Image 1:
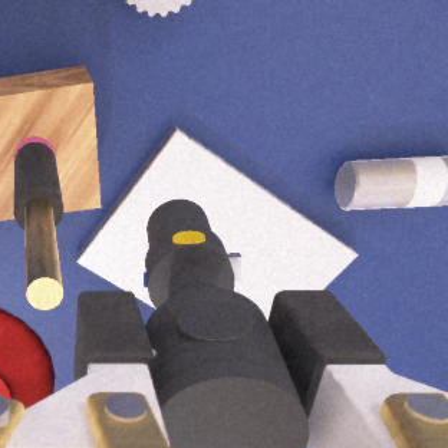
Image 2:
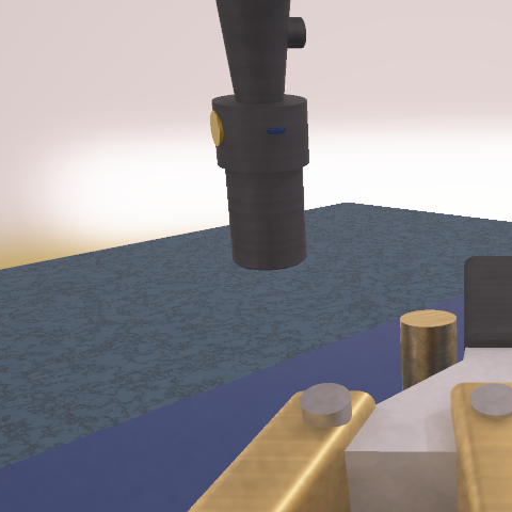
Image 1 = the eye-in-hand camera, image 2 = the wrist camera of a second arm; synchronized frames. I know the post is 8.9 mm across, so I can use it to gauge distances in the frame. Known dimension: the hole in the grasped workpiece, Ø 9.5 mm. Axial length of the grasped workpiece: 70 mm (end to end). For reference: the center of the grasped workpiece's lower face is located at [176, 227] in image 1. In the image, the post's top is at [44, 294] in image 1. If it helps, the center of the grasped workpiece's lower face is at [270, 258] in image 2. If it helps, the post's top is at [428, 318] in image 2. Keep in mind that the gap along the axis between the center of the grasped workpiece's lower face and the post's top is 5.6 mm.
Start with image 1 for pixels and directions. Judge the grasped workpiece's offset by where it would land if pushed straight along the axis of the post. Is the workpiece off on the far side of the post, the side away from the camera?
No

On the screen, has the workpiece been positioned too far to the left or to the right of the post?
It has been positioned too far to the right.

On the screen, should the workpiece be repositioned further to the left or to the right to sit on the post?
It should be repositioned further to the left.

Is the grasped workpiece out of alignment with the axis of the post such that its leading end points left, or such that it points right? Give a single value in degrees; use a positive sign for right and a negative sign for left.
6
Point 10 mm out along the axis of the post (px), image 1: [46, 314]
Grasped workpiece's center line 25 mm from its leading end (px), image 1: [189, 279]
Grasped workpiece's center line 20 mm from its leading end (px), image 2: [262, 145]
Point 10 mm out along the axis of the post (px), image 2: [426, 255]
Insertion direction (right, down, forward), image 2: [0.02, 0.95, 0.30]
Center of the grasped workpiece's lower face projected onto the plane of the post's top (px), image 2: [272, 288]
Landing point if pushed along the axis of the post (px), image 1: [171, 217]

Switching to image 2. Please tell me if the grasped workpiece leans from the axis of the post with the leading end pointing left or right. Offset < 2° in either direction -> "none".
none

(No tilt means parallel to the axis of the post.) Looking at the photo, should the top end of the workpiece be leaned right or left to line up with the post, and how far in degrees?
Left, 2°
